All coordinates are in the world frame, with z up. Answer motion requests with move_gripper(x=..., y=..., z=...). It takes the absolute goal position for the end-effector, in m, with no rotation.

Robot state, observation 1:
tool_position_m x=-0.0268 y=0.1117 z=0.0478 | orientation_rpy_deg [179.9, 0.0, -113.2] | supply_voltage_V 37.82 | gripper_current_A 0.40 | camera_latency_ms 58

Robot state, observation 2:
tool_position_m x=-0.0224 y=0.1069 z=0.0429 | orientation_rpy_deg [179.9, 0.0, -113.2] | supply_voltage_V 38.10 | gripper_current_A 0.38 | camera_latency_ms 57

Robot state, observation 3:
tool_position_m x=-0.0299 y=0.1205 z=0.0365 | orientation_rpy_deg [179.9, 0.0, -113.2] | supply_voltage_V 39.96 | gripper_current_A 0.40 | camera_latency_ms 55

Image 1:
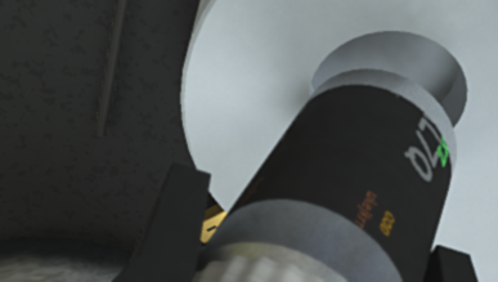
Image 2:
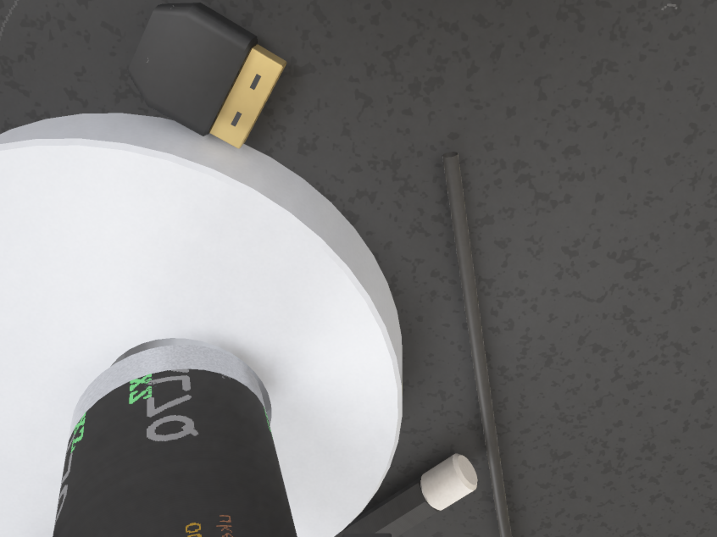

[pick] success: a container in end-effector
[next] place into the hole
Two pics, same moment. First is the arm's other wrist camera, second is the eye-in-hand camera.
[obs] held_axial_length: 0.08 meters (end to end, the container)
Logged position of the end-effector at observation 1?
x=-0.0268 y=0.1117 z=0.0478
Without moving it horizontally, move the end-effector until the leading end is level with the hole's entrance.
move_gripper(x=-0.0299, y=0.1205, z=0.0280)
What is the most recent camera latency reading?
55 ms
